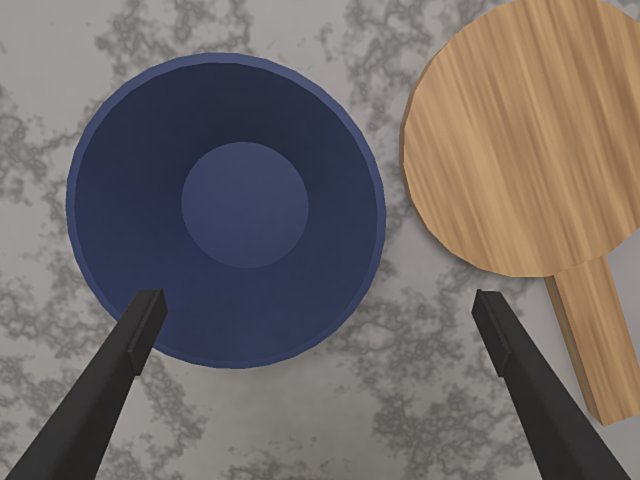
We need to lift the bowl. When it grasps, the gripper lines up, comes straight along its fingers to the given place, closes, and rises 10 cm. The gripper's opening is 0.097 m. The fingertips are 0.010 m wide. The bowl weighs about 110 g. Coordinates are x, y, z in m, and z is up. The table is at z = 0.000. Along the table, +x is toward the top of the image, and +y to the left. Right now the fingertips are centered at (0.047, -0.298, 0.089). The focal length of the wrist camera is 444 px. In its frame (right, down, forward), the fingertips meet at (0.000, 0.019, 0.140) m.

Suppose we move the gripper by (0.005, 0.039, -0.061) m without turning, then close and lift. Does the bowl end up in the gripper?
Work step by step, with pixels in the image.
Open fingertips: (125, 241) and (342, 242)
Their height above the table: 0.028 m
Way in: a finger hits the bowl at (94, 279).
Answer: No.
